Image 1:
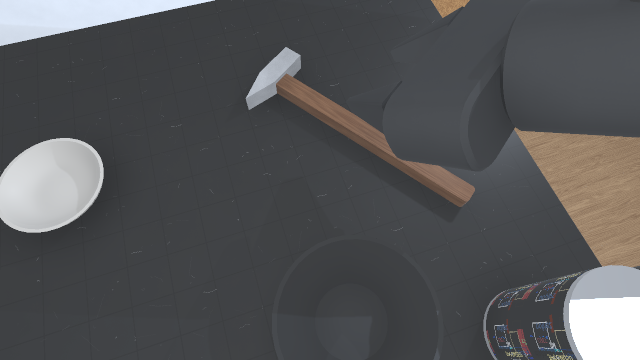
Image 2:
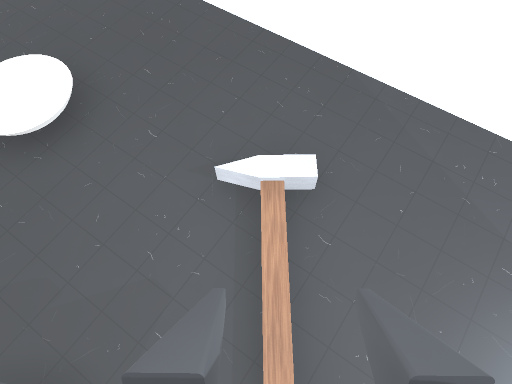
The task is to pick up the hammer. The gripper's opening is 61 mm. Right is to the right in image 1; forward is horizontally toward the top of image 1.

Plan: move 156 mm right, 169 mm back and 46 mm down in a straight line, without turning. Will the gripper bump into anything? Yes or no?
Yes
